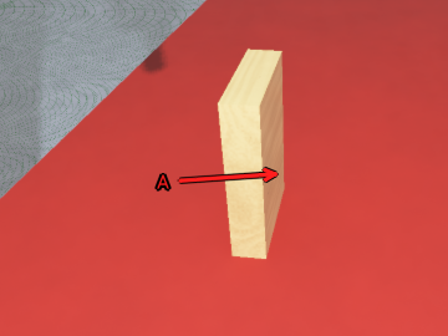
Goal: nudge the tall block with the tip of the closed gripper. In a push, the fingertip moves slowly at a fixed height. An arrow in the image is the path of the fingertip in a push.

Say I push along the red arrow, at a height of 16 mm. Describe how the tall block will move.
It slides, and turns clockwise by about 25° (seen from above).

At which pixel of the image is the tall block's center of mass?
(256, 154)

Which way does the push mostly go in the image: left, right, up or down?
right

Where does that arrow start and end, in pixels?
From (180, 180) to (275, 174)
